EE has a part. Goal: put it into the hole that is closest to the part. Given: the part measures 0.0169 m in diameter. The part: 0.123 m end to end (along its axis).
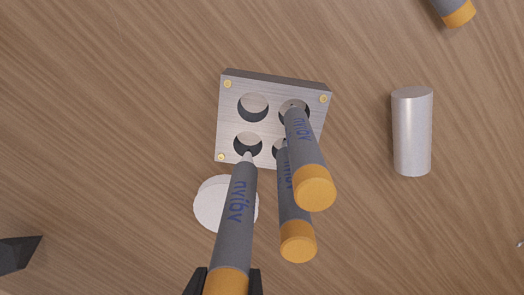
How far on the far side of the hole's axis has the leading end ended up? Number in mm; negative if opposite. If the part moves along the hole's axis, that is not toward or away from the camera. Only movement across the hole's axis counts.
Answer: 1
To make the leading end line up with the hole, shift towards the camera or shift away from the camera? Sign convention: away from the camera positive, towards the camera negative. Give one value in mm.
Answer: -1
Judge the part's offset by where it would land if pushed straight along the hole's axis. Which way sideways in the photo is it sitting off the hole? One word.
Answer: right
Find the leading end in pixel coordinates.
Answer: [248, 149]
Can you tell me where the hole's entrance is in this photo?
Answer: [247, 144]
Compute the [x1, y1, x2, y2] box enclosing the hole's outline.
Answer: [233, 131, 262, 157]
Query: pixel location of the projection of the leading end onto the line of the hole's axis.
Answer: [247, 148]
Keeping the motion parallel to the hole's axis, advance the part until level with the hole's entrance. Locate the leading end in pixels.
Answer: [249, 145]
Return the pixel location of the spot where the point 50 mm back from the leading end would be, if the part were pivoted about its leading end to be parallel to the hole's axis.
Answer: [242, 187]
